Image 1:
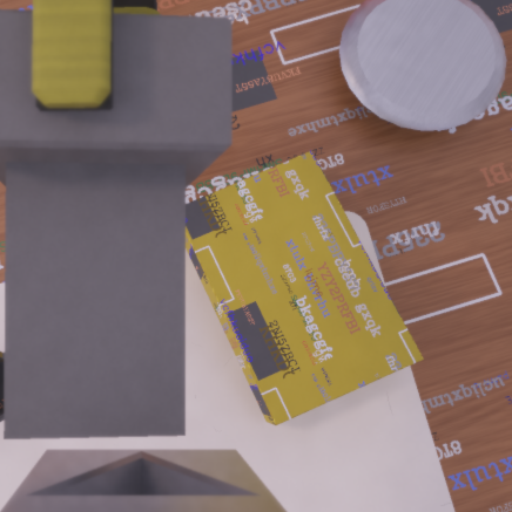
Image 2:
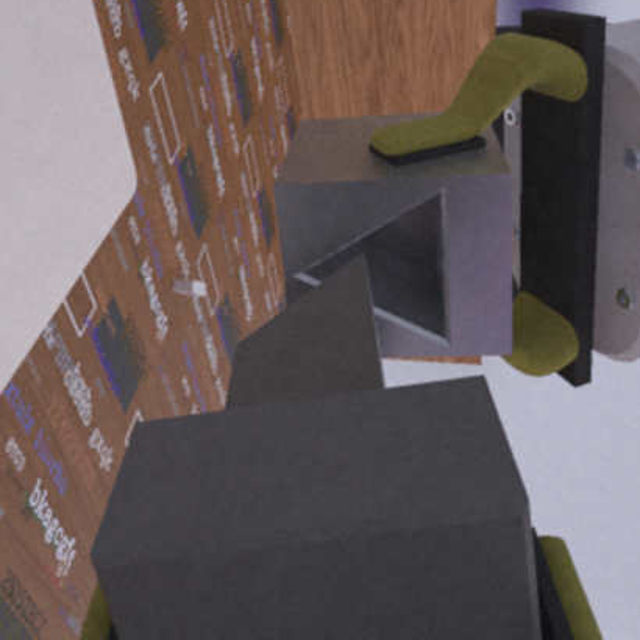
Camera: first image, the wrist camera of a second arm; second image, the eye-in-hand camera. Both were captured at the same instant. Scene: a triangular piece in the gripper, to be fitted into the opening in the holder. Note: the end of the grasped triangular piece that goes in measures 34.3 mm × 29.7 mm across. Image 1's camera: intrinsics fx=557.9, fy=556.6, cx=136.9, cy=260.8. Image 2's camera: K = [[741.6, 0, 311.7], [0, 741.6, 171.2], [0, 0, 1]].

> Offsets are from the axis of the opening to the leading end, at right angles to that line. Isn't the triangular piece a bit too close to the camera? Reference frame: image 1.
No

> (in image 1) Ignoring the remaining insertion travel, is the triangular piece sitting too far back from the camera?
Yes.
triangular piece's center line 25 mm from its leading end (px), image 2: (331, 406)
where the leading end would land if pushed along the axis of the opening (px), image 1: (95, 459)
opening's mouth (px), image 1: (142, 477)
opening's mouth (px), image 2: (395, 272)

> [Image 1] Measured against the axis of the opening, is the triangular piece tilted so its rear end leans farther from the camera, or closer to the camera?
closer
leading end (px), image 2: (329, 331)
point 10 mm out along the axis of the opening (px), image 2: (395, 295)
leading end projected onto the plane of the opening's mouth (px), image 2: (331, 313)
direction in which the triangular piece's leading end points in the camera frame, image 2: [0.01, -0.33, 0.94]
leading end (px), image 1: (95, 423)
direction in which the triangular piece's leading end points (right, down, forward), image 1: [0.00, 1.00, -0.02]
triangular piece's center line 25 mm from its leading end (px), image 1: (96, 303)

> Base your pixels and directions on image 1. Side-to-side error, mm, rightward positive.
-9 mm
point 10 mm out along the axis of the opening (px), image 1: (142, 420)

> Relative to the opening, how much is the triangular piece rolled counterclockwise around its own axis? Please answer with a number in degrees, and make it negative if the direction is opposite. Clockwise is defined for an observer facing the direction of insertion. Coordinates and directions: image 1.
+4

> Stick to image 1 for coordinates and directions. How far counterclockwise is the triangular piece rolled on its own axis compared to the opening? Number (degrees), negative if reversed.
+4

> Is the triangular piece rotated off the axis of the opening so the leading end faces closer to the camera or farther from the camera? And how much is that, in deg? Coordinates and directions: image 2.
1° farther

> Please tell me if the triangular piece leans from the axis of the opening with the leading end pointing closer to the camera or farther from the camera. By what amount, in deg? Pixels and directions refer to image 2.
1° farther

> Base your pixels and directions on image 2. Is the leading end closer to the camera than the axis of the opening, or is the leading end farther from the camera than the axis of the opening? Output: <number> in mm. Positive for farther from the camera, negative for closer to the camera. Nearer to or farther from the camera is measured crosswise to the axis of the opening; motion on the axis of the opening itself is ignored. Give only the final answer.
+11

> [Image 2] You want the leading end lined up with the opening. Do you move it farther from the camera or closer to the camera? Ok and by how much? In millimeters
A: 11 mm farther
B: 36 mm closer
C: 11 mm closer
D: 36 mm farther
C
